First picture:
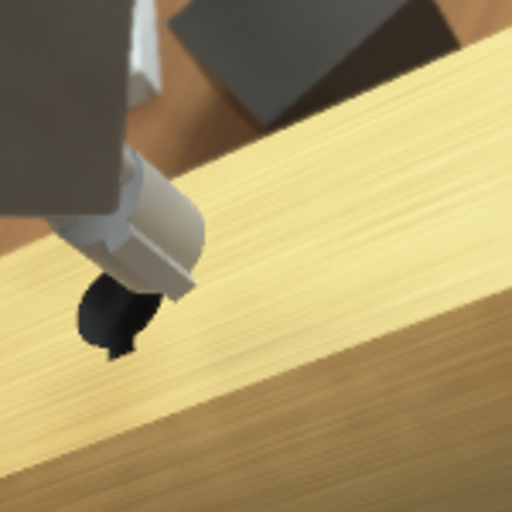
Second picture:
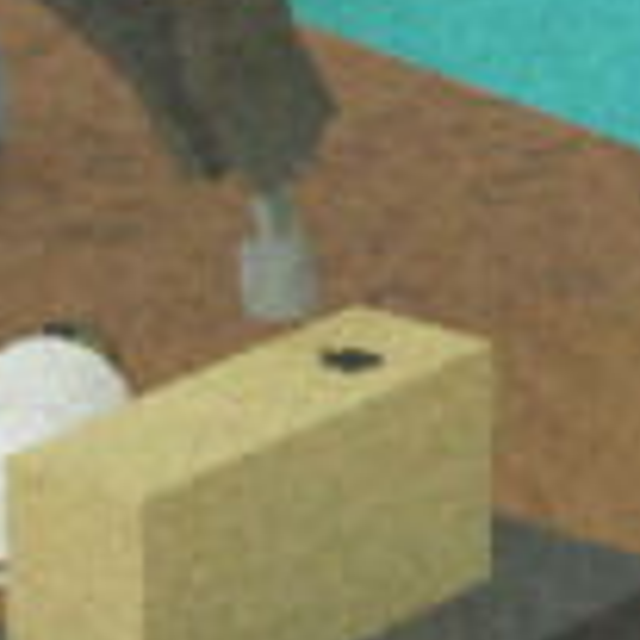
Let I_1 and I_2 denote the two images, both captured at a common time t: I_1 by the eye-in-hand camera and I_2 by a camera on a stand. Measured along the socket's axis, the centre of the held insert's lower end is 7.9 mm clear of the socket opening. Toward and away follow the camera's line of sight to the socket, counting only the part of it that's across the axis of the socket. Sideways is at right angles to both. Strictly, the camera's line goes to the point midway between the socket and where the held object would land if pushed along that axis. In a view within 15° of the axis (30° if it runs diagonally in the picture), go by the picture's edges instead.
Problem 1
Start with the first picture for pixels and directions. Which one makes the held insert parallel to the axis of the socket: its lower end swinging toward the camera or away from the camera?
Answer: toward

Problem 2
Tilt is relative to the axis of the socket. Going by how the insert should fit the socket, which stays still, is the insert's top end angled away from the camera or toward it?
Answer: The top end is angled 9 degrees toward the camera.

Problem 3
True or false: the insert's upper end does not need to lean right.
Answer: false

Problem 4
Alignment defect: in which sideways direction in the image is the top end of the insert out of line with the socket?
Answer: Left

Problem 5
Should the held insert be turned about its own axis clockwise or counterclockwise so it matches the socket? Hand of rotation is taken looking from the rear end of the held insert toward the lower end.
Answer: clockwise

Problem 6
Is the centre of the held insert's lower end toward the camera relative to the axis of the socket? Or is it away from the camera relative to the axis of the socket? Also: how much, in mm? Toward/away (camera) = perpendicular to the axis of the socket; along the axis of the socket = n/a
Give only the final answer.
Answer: 7.2 mm toward

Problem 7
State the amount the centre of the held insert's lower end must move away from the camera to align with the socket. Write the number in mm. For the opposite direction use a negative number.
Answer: 7.2
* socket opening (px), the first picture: (119, 302)
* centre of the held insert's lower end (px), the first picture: (160, 246)
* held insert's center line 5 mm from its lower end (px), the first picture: (126, 218)
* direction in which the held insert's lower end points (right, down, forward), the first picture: [0.56, 0.24, 0.79]
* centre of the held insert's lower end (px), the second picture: (288, 312)
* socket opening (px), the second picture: (352, 360)
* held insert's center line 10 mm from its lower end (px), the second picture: (277, 234)
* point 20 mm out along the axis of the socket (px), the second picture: (351, 209)
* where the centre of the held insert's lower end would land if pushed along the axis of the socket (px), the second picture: (289, 371)
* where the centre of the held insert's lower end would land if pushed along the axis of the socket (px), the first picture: (210, 302)

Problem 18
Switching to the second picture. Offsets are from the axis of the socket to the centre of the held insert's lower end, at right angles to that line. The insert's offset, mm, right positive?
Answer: -8.0 mm

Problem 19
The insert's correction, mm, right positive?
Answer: 8.0 mm
